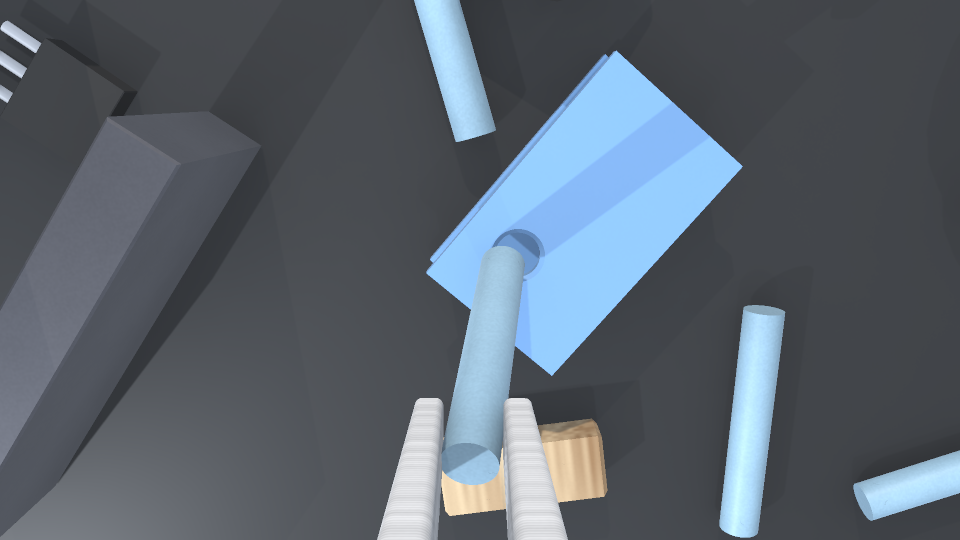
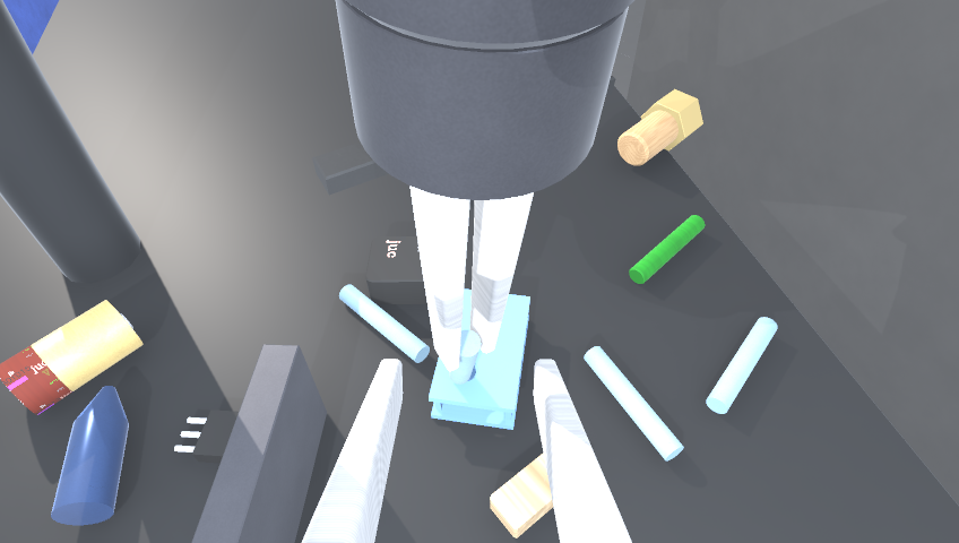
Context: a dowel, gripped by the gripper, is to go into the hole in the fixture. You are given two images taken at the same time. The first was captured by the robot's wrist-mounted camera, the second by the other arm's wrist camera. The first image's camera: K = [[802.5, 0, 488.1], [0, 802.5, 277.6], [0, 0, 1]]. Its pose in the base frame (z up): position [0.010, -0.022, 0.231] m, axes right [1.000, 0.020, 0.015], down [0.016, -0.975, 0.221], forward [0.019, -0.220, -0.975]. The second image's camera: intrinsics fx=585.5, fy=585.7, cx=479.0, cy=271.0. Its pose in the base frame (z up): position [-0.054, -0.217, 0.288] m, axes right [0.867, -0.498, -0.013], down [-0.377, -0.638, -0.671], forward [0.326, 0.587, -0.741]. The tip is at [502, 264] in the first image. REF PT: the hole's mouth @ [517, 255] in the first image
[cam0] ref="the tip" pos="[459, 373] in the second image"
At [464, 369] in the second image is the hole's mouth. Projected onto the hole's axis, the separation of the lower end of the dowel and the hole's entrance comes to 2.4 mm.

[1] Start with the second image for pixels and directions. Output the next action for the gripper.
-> Swing the dowel's tail end 3° to the left and 22° further from the camera, pivoting on its tip. Shift the dowel 2.8 mm to the right and 3.5 mm further from the camera. Then push it straight in.
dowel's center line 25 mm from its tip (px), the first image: [493, 322]
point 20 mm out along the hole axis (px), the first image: [522, 271]
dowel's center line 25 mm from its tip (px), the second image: [462, 364]
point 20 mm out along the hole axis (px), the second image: [463, 348]
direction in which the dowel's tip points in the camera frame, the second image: [-0.07, 0.34, 0.94]
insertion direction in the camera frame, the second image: [0.01, 0.67, 0.74]
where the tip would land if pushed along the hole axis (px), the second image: [459, 375]
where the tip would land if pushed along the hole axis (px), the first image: [502, 262]
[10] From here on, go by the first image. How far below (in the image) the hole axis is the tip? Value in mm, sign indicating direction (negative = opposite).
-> +1.8
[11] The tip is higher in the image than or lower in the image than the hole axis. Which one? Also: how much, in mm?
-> lower, 1.8 mm
